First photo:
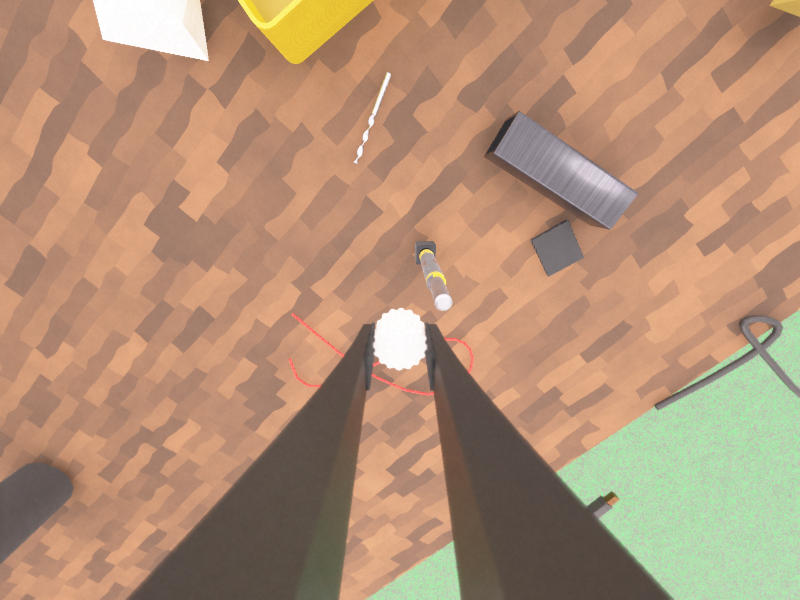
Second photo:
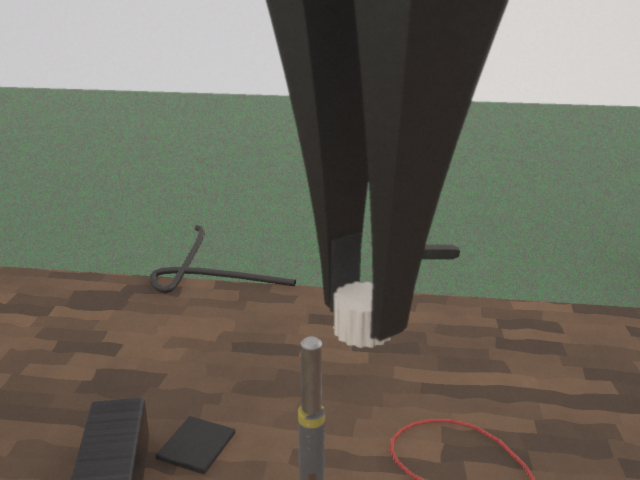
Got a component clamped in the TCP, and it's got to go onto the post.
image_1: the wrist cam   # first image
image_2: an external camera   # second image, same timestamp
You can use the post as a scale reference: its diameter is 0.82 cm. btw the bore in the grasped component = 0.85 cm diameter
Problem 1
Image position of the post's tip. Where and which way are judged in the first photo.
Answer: (443, 303)

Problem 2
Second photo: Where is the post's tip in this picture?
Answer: (311, 340)

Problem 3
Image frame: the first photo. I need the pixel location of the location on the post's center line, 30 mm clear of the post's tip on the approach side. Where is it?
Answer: (453, 331)

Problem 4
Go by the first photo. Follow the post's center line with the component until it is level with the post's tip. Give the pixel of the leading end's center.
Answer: (400, 320)

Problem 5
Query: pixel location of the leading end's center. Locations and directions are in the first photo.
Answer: (400, 331)

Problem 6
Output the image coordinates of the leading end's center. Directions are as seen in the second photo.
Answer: (363, 330)

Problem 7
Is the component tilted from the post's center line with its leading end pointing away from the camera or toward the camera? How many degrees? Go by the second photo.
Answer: away, 0.6°

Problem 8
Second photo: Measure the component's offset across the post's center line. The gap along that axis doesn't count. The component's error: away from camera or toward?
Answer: Toward the camera.

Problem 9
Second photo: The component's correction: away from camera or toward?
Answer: Away from the camera.

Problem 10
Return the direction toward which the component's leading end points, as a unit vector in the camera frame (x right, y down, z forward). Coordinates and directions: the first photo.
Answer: [0.01, -0.32, 0.95]

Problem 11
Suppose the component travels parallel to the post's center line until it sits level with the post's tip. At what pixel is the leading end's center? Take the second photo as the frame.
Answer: (362, 357)

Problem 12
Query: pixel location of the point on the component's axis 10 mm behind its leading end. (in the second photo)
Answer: (364, 306)

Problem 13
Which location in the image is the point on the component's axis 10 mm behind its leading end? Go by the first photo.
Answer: (400, 341)

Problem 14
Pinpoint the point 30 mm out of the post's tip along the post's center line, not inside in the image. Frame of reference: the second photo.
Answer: (311, 271)

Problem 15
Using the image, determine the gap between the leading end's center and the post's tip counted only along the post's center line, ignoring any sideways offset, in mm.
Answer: 11.4 mm
